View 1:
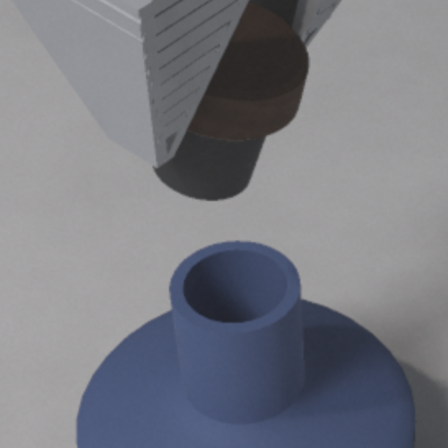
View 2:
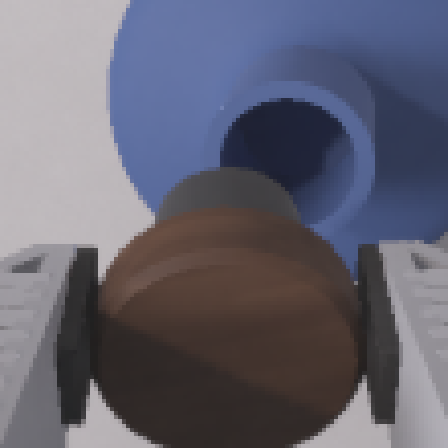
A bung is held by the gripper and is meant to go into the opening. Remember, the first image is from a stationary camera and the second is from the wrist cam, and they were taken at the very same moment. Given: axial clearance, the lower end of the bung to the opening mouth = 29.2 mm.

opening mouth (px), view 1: (235,285)
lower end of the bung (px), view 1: (201,166)
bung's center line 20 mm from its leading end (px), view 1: (222,63)
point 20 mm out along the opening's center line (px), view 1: (227,198)
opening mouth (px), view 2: (287,164)
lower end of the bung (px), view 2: (227,230)
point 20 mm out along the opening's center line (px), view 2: (273,214)
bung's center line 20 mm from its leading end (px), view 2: (227,341)
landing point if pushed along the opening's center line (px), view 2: (256,154)
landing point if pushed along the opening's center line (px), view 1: (215,297)
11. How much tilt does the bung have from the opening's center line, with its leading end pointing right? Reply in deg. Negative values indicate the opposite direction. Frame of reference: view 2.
-10.5
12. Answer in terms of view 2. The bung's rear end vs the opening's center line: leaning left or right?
right
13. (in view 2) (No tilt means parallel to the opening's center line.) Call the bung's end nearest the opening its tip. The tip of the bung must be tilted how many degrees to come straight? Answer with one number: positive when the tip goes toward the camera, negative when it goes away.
-8.6°
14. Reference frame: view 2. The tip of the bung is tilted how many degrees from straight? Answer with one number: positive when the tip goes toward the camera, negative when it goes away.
+8.6°
